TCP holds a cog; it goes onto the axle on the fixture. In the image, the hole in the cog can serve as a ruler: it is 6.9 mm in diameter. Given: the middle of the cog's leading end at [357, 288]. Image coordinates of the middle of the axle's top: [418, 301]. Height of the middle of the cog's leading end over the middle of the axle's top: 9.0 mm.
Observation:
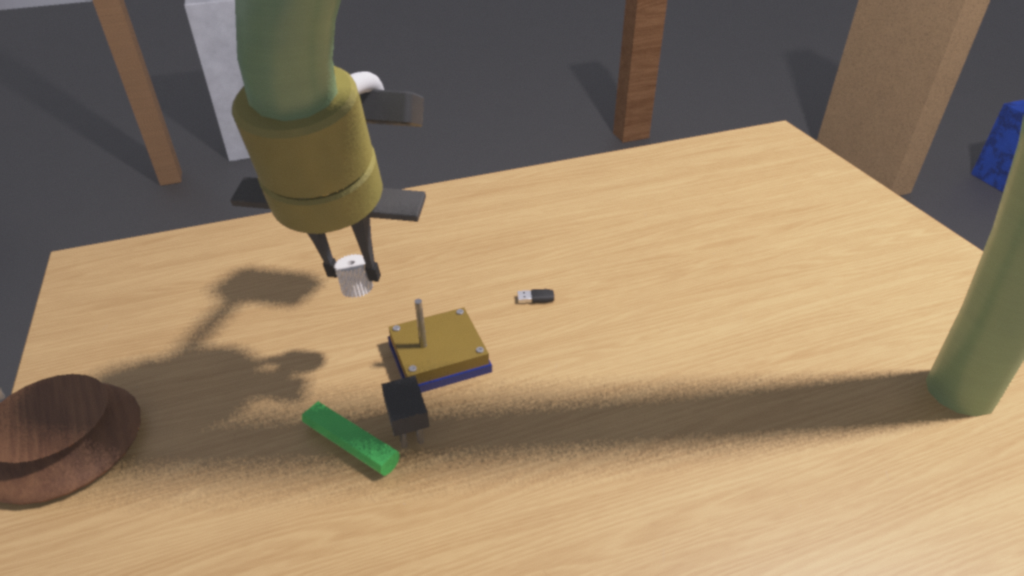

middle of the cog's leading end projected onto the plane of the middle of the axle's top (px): [359, 298]
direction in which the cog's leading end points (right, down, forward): [0.10, 0.83, 0.55]
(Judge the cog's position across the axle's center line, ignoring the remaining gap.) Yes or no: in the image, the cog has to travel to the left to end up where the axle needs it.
No
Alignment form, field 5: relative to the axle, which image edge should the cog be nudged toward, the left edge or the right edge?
Right edge
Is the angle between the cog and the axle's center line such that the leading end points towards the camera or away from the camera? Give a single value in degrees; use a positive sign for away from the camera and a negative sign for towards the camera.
-6
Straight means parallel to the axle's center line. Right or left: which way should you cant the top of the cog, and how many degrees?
Right, 4 degrees
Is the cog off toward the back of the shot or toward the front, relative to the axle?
Toward the back
